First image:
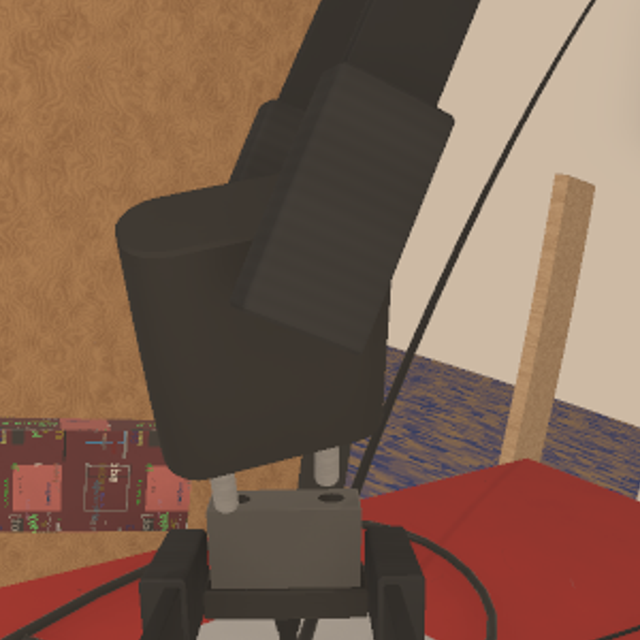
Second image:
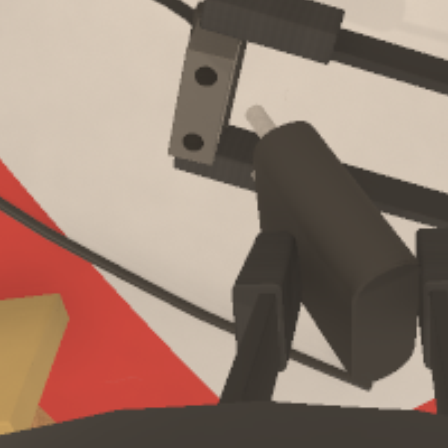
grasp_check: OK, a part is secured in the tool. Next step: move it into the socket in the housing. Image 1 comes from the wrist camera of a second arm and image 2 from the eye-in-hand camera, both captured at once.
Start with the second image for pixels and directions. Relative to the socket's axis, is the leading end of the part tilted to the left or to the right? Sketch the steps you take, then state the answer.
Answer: Leading end at [256, 142]
50 mm back along its center line: [362, 293]
If it were straight, that would be at [228, 291]
The difference has a component of 134.6 px to the right
At about 5.19 px/mm, that's 134.6 / 5.19 = 25.9 mm
Its back end leans asin(25.9 / 50) = 31° that way, so its leading end points to the left
Answer: left
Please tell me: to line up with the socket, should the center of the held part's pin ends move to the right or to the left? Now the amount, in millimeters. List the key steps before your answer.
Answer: Leading end at [256, 142], socket at [199, 110]
Gap along the axis ≈ 6.8 mm
Pushed straight in, it lands at [259, 126]
Its miss has a component of 62.6 px to the right
Scale that way ≈ 4.16 px/mm
Offset = 62.6 / 4.16 = 15.0 mm
Answer: left, 15.0 mm
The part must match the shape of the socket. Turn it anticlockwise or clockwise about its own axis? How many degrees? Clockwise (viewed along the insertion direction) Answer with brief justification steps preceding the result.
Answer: Across its leading end, its midline runs from [248, 145] to [264, 139]
Matched to the socket, that would run from [248, 143] to [264, 141]
So it's rolled about 17° anticlockwise
Answer: clockwise, 17 degrees
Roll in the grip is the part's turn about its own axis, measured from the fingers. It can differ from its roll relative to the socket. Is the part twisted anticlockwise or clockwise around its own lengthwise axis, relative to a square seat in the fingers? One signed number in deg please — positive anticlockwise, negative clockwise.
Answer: -3
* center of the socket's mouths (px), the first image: [284, 498]
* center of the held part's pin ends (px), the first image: [277, 491]
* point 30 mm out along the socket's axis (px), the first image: [280, 351]
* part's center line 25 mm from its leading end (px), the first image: [269, 392]
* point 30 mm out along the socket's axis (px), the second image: [175, 185]
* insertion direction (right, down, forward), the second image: [-0.04, -0.58, 0.81]
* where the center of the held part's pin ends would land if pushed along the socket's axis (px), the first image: [278, 526]
